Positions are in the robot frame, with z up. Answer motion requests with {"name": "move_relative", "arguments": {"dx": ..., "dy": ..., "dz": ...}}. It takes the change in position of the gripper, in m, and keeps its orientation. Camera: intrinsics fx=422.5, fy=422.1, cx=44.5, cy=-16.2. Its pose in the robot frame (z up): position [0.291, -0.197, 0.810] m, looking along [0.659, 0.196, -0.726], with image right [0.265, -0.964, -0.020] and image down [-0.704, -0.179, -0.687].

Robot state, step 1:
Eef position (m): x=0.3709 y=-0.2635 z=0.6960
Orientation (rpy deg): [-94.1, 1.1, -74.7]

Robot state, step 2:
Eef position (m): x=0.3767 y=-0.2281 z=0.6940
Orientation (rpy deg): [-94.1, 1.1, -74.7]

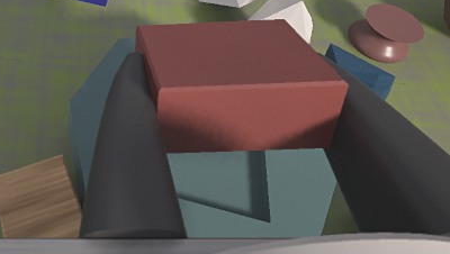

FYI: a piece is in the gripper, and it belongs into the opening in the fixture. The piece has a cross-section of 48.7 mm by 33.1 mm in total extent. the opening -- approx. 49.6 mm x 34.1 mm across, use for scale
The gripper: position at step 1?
x=0.3709 y=-0.2635 z=0.6960
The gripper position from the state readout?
x=0.3767 y=-0.2281 z=0.6940
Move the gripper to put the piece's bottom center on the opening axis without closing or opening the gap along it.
{"name": "move_relative", "arguments": {"dx": 0.0029, "dy": -0.0042, "dz": 0.0000}}
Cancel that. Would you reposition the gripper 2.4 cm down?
{"name": "move_relative", "arguments": {"dx": 0.0000, "dy": 0.0000, "dz": -0.0240}}
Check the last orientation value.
[-94.1, 1.1, -74.7]
